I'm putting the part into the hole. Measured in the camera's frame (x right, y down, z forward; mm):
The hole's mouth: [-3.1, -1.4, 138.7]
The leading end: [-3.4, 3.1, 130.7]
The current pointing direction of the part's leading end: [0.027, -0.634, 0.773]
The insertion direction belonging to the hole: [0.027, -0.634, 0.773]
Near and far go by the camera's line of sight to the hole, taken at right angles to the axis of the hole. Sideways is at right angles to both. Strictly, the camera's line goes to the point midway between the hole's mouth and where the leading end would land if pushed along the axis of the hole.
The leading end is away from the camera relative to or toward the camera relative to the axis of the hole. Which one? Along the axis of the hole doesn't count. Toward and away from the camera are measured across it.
Toward
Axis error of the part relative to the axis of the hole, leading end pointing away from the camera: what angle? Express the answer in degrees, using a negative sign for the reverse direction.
0
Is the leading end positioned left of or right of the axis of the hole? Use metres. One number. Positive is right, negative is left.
-0.0002
